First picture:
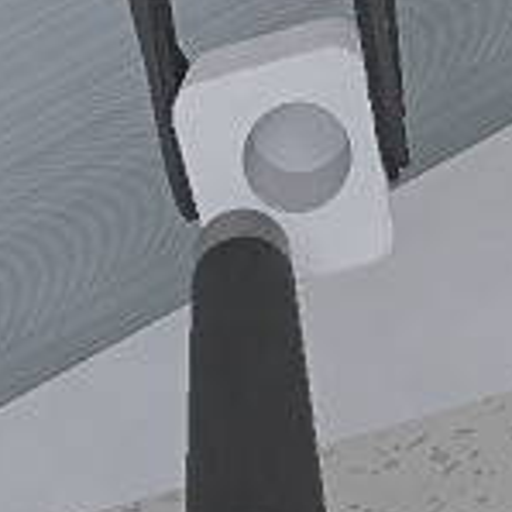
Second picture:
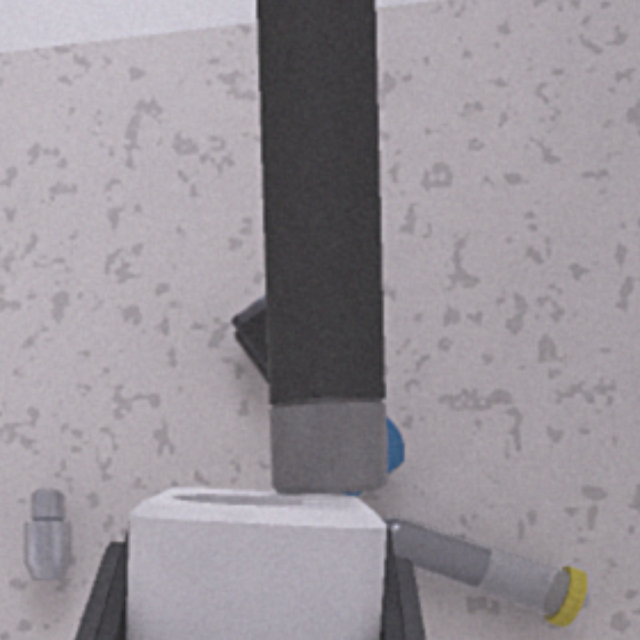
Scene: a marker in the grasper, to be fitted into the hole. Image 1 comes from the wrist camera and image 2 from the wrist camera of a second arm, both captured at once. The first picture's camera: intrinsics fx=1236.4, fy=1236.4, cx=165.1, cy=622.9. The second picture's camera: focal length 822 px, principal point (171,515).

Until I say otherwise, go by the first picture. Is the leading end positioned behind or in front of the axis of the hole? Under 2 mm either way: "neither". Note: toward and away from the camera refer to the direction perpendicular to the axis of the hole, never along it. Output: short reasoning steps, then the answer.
The first picture: leading end at (241,255), hole at (296,158)
The second picture: leading end at (329,491), hole at (238,499)
Let g be the gap along the axis, d the offset away from the first picture's camera, and s the offset to the right in the first picture
s ≈ -6.8 mm
In the first picture it looks 16.0 mm out along the axis: 0.29 g + 0.96 d + 0.05 s = 16.0
In the second picture it looks 1.8 mm out along the axis: 1.0 g + 0.07 d + 0.03 s = 1.8
Solving: g = 0.8 mm, d = 16.8 mm
Answer: behind
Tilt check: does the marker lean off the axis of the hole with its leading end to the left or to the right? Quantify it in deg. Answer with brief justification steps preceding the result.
Leading end at (241,255)
50 mm back along its center line: (248,394)
If it were straight, that would be at (217,389)
The difference has a component of 32.1 px to the right
At about 7.22 px/mm, that's 32.1 / 7.22 = 4.4 mm
Its back end leans asin(4.4 / 50) = 5° that way, so its leading end points to the left
Answer: 5 degrees left
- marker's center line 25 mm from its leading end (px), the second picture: (324,320)
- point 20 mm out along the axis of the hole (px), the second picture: (245,347)
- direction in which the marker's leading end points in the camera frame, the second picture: [0.04, 1.00, 0.05]
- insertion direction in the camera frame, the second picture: [-0.04, 0.99, 0.10]
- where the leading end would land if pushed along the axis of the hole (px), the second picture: (328,497)
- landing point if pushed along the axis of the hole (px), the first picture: (241,253)
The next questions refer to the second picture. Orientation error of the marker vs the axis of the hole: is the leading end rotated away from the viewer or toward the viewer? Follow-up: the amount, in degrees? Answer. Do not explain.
2 degrees toward
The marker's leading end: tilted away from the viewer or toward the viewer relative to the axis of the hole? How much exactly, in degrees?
2 degrees toward
